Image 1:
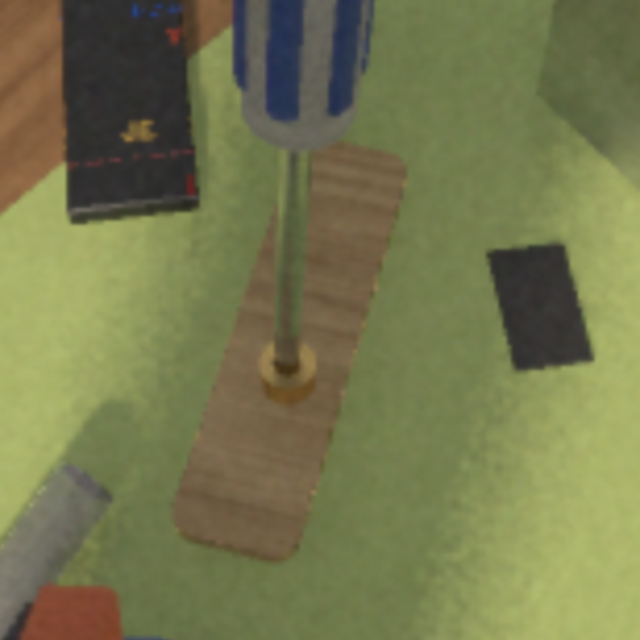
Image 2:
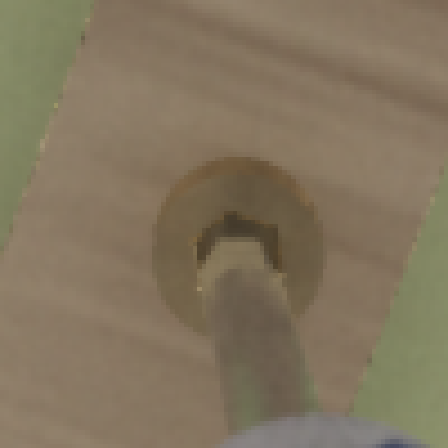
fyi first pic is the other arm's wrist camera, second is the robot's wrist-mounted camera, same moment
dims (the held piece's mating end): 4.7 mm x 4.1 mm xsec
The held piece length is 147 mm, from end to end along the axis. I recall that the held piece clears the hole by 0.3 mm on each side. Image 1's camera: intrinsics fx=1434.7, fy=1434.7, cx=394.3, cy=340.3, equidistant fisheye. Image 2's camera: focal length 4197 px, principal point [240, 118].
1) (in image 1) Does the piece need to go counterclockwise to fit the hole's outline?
No
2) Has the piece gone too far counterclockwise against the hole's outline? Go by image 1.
Yes
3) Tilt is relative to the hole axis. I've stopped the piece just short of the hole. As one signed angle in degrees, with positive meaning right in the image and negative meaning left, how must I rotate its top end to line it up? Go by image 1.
-2.6°
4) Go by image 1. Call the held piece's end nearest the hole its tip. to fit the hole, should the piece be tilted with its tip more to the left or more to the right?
right
